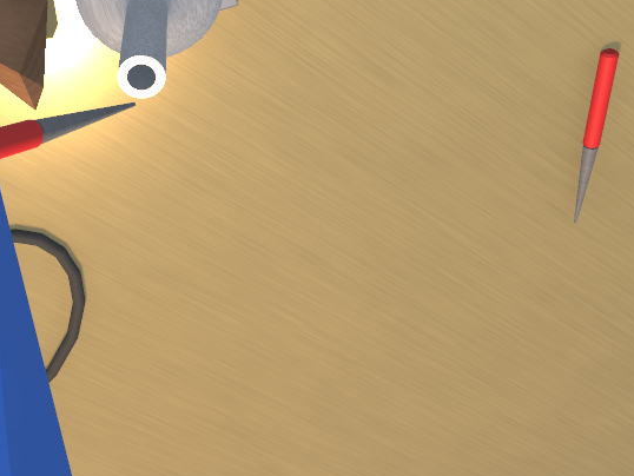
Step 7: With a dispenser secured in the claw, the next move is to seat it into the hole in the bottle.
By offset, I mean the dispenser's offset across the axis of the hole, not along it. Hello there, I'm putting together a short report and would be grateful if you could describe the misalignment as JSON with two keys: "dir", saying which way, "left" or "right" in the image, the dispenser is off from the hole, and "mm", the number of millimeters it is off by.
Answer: {"dir": "left", "mm": 1.4}

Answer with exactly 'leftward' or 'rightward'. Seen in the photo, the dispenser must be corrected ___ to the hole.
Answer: rightward

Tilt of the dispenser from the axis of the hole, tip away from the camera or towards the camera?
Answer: away

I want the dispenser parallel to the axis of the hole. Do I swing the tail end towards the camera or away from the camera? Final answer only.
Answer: away

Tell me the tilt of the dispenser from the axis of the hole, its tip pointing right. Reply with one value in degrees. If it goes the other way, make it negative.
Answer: 28.0

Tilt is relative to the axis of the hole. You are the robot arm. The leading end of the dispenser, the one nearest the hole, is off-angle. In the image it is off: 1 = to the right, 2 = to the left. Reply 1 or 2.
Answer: 1

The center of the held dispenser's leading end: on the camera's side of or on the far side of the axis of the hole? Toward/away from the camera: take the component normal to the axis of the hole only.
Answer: far side
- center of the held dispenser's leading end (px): (133, 104)
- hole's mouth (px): (141, 77)
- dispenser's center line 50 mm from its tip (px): (17, 138)
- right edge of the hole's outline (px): (155, 78)
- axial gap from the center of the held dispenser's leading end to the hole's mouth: 11.8 mm
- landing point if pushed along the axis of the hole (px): (135, 82)
